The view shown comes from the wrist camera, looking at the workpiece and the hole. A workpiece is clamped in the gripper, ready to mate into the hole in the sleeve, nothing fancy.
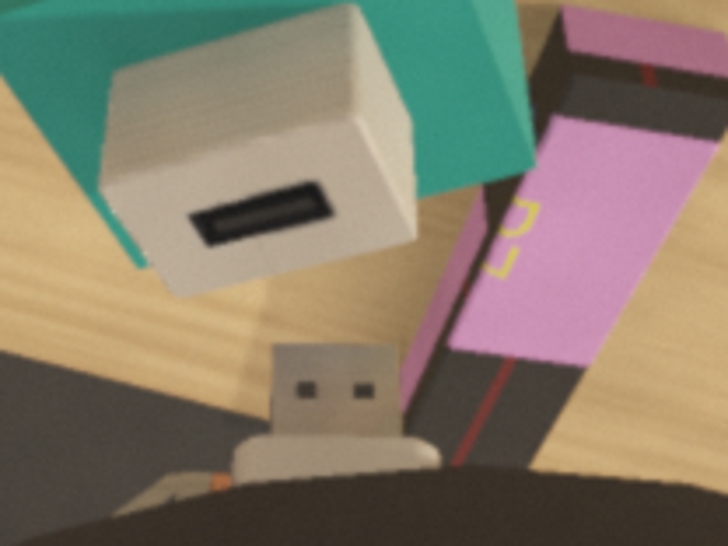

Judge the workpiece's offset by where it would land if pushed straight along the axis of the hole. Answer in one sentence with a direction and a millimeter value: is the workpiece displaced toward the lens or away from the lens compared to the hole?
It is displaced 15 mm away from the lens.
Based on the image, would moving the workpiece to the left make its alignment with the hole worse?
No
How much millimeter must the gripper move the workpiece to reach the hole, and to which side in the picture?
7 mm to the left
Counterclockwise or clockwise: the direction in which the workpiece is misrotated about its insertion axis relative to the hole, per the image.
clockwise
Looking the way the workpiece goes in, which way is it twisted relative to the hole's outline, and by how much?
Clockwise, 22°
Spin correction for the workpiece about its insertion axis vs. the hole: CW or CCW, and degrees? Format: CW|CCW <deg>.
CCW 22
